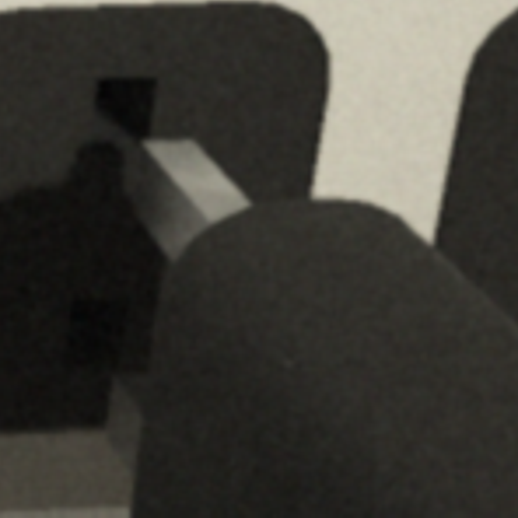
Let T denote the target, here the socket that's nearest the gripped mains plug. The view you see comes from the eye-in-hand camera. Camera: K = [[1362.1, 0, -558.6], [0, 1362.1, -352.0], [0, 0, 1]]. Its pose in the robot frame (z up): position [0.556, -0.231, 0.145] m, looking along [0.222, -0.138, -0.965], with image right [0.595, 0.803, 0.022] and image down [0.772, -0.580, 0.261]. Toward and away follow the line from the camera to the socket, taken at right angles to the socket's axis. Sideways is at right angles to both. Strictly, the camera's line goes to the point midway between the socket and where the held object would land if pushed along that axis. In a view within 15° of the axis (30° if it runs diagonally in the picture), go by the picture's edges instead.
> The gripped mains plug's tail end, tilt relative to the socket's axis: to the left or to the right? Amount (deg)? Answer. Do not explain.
right, 0.3°
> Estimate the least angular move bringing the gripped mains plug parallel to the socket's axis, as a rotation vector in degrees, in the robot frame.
[0, 0, 0]
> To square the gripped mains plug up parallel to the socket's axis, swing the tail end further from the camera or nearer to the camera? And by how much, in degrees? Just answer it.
further, 0.2°
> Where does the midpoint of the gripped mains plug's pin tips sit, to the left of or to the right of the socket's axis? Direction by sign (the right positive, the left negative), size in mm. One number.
-0.6
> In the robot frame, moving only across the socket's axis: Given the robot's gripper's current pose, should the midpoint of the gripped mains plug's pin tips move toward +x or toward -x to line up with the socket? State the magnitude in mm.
-x, 0.8 mm
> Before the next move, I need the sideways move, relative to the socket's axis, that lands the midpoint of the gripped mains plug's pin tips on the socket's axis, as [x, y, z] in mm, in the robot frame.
[-0.8, 0.6, 0.0]
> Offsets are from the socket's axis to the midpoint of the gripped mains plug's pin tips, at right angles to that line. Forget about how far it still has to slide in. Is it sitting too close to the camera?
No
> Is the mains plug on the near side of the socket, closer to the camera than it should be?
No
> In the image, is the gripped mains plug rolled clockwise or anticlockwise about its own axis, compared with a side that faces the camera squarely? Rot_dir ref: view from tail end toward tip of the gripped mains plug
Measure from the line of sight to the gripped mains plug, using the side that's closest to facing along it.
clockwise
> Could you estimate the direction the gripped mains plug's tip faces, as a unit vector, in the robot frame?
[0.00, -0.01, -1.00]
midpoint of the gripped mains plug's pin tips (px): [144, 288]
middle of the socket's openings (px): [108, 228]
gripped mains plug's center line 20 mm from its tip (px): [298, 498]
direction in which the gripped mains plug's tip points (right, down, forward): [-0.02, -0.25, 0.97]
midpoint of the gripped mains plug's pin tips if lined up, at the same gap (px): [145, 278]
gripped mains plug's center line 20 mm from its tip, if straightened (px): [297, 499]
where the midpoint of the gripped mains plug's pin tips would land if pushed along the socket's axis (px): [107, 238]
